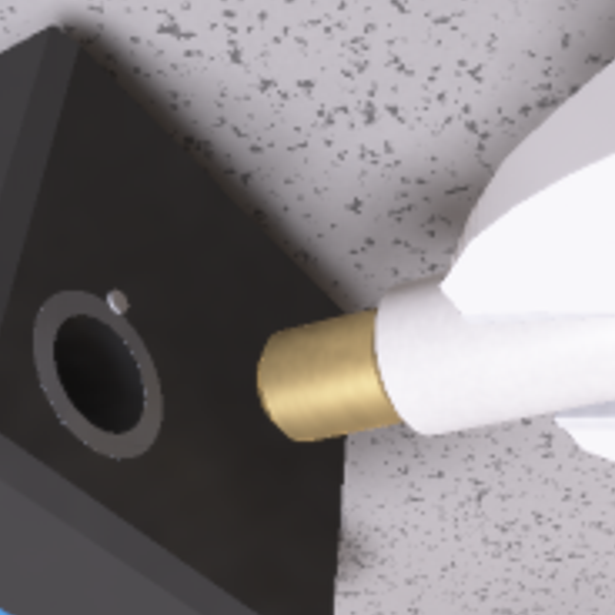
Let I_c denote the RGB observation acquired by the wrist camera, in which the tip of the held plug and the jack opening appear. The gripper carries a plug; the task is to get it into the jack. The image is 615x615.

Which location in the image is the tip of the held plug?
[282, 389]
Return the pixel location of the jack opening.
[100, 374]
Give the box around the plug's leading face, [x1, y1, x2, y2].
[257, 350, 305, 427]
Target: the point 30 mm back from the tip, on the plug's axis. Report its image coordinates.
[589, 321]
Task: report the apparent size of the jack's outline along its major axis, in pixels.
129 px
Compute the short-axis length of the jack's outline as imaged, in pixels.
78 px
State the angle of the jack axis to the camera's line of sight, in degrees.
54°
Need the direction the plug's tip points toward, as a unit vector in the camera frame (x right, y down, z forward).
[-0.91, 0.17, 0.39]
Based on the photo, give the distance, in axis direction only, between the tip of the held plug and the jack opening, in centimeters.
0.70 cm
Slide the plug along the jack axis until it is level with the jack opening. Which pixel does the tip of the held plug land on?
[218, 414]
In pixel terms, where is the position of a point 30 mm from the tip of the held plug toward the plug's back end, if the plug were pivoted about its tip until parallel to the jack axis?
[582, 268]
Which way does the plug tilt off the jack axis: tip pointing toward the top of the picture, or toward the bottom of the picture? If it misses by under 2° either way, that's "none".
Up
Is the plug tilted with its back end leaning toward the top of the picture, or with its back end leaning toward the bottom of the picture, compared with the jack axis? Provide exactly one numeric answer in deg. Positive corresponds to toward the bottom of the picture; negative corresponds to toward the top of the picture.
8
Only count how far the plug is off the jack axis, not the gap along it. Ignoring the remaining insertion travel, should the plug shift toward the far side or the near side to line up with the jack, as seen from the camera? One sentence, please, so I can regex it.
It should shift toward the near side.
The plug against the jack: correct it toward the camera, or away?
toward the camera
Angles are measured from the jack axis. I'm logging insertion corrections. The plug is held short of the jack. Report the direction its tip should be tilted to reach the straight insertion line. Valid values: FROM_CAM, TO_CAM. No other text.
TO_CAM
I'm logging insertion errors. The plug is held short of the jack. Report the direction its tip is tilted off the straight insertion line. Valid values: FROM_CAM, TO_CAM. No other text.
FROM_CAM
